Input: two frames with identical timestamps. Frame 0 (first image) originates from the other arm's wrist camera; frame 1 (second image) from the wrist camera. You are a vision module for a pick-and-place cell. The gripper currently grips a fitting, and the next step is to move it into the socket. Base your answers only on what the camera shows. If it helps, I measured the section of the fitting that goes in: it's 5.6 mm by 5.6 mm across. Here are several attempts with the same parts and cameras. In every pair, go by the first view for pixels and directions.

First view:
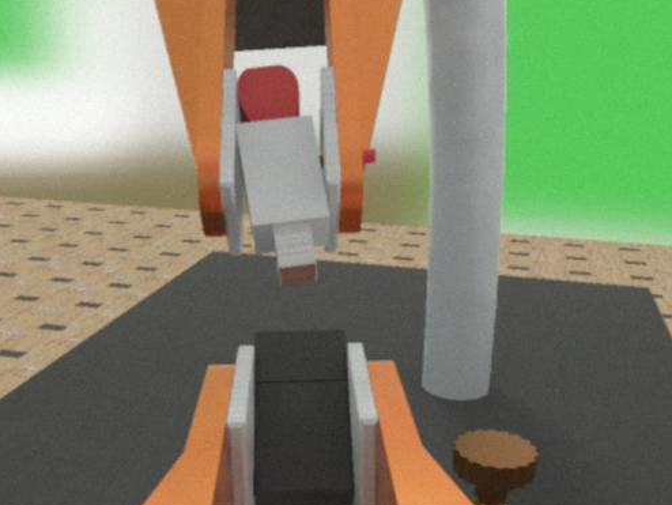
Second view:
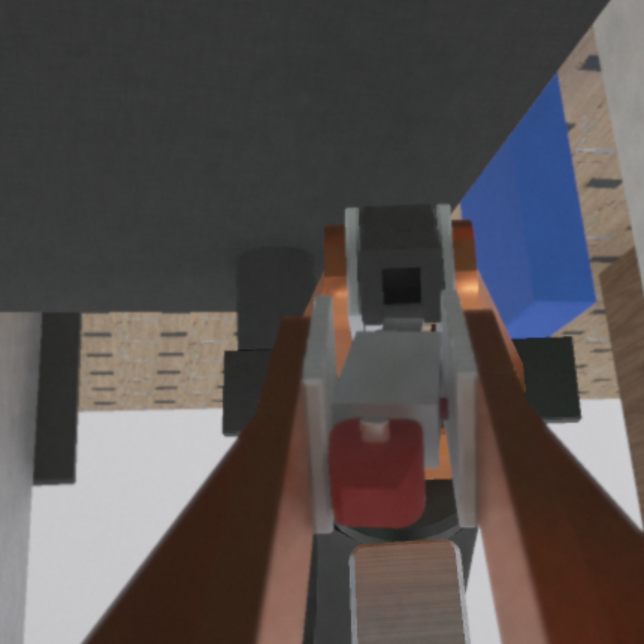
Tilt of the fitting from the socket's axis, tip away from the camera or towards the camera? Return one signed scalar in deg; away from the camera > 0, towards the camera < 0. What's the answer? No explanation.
+2.0
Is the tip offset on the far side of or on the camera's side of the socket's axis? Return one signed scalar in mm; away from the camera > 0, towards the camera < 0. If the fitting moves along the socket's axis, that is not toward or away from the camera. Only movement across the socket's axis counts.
-3.2
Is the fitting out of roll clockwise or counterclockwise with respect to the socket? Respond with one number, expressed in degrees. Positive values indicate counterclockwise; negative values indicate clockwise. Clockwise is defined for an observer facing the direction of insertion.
0.0
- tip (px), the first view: [298, 274]
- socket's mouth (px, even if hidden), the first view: [300, 350]

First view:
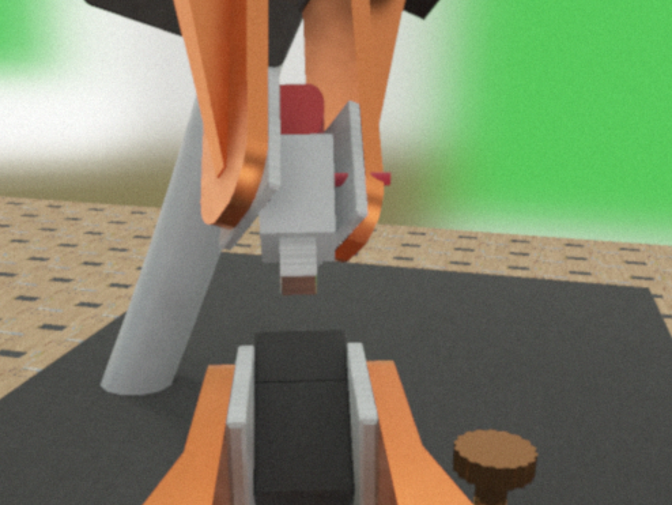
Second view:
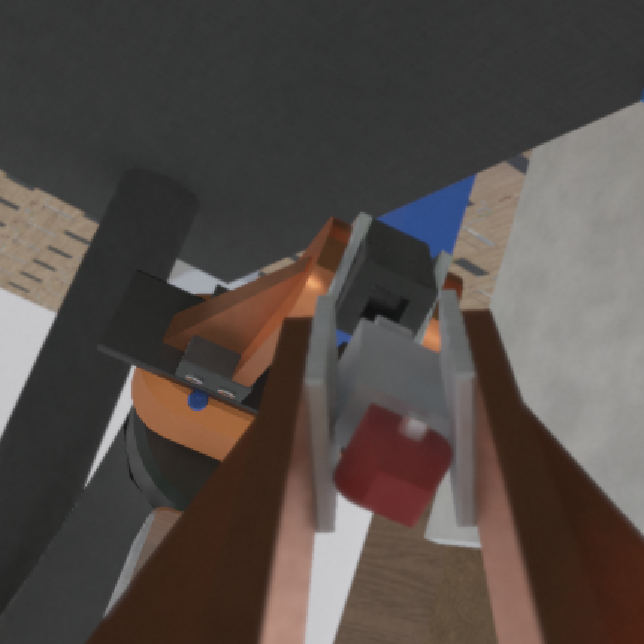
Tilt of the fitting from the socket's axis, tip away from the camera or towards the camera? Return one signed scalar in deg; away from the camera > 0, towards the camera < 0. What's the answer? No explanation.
-0.1
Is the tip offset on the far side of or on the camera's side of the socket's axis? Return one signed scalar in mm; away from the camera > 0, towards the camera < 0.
+0.1
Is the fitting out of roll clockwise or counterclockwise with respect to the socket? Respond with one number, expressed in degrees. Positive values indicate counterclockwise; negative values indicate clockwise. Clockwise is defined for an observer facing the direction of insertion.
0.0
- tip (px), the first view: [298, 285]
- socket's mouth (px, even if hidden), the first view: [300, 350]
